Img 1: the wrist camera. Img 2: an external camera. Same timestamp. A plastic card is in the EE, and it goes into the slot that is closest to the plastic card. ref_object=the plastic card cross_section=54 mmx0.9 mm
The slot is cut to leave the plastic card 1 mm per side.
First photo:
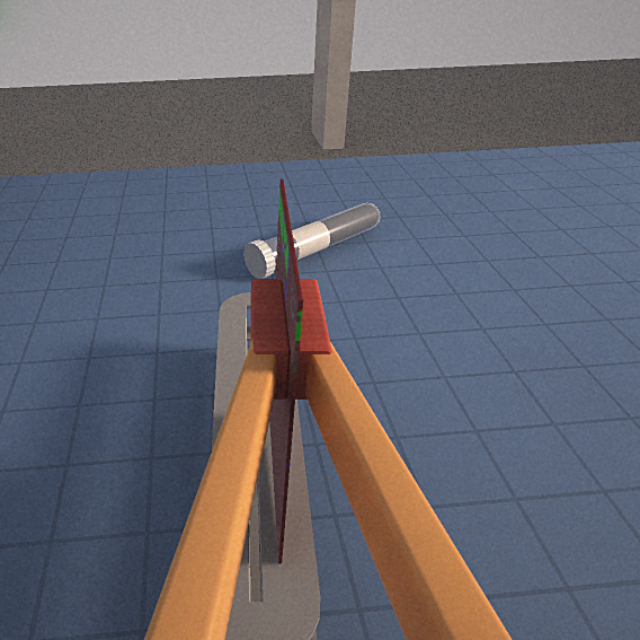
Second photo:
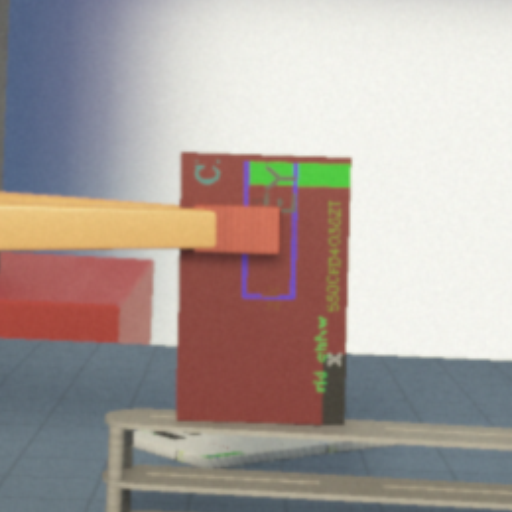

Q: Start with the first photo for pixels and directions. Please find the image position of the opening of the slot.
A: x=253, y=505
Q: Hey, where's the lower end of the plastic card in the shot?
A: x=274, y=479
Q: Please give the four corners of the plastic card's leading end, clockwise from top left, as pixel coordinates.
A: x=269, y=416, x=272, y=416, x=281, y=559, x=278, y=559
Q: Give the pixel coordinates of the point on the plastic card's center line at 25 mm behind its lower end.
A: x=278, y=422
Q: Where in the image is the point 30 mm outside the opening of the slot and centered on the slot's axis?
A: x=252, y=434
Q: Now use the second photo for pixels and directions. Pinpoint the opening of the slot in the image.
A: x=235, y=420
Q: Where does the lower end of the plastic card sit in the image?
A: x=260, y=423
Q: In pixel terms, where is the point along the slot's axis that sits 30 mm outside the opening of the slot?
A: x=239, y=328
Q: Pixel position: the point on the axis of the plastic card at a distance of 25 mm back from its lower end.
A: x=262, y=345
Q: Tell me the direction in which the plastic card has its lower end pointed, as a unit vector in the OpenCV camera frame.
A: [-0.03, 0.99, 0.10]
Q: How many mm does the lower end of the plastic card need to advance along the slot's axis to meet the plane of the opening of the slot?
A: 0.8 mm
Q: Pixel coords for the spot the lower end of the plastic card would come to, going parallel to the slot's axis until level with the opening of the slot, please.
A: x=260, y=425
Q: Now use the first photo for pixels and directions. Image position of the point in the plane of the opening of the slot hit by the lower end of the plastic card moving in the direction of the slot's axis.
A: x=274, y=481
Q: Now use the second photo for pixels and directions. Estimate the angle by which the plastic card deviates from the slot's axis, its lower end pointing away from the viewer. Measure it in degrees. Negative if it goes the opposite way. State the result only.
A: 1
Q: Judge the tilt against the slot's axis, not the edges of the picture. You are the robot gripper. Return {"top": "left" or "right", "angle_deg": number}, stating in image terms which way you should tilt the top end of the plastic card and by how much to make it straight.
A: {"top": "right", "angle_deg": 2}
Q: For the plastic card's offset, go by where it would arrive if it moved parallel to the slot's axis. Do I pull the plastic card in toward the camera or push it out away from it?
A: Push it out away from the camera, 7.2 mm.
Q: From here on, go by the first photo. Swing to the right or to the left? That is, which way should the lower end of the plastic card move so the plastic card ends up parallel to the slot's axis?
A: right
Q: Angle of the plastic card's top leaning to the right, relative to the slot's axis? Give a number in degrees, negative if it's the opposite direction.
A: 2
